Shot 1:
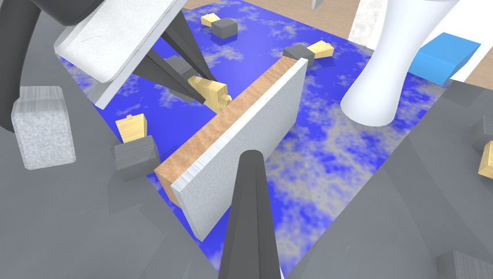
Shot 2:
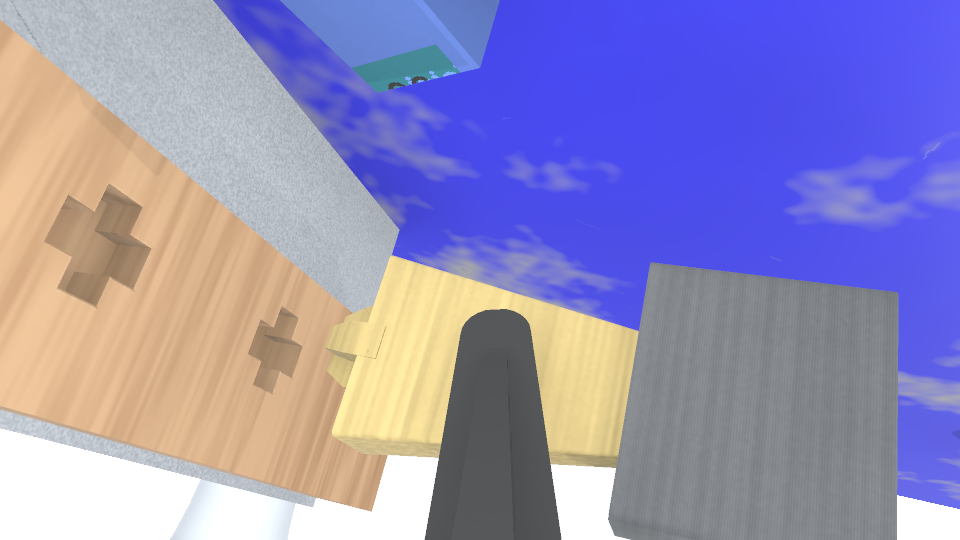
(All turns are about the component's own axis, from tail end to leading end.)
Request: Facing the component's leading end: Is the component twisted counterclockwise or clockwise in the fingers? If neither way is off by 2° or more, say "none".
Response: Clockwise

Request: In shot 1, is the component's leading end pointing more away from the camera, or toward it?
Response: Toward

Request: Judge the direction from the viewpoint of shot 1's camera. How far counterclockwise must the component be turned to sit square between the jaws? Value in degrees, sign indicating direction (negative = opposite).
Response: 24
